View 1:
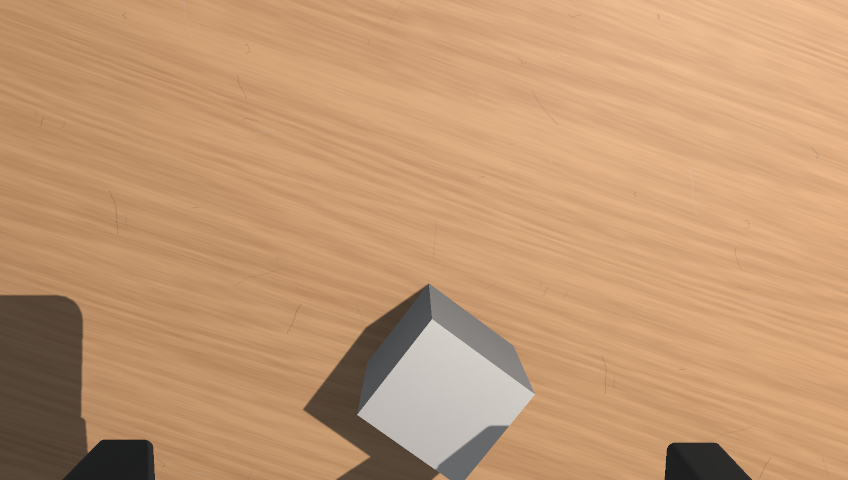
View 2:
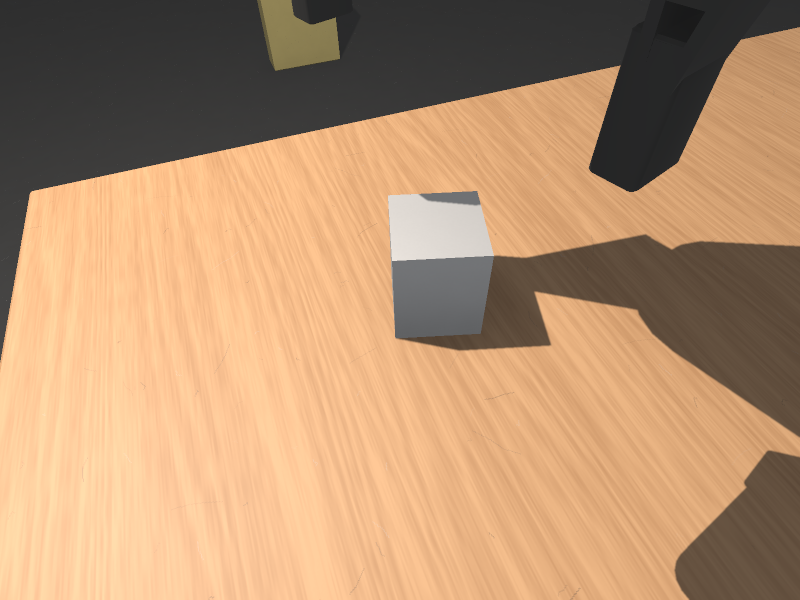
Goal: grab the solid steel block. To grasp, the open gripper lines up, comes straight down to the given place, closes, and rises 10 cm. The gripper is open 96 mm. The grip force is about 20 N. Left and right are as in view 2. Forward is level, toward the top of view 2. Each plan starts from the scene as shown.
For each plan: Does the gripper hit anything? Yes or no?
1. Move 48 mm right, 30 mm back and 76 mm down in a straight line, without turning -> Yes
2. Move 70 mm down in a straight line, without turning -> No
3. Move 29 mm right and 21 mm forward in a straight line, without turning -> No
